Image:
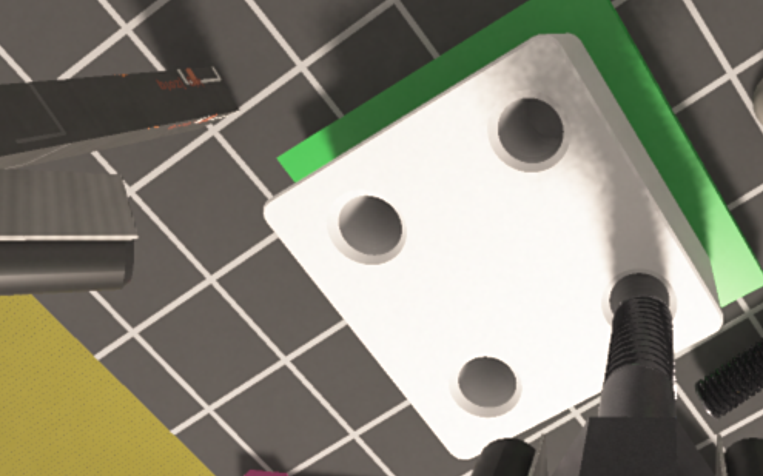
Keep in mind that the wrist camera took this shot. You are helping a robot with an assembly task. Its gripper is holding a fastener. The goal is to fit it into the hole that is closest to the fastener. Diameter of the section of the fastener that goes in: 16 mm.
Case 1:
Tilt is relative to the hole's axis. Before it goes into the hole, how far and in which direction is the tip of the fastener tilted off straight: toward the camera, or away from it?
2° toward the camera

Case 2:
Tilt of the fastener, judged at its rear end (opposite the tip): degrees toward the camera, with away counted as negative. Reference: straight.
-2°

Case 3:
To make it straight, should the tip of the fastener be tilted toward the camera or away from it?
The tip should be tilted 2° away from the camera.

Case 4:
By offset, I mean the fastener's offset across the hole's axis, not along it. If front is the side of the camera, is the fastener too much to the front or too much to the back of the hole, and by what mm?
Too much to the back, 1 mm.

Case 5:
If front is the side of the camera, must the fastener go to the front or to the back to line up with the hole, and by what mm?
To the front, 1 mm.

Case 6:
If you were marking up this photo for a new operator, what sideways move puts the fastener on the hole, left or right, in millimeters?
Left, 1 mm

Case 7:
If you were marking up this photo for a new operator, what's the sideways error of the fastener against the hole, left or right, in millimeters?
Right, 1 mm
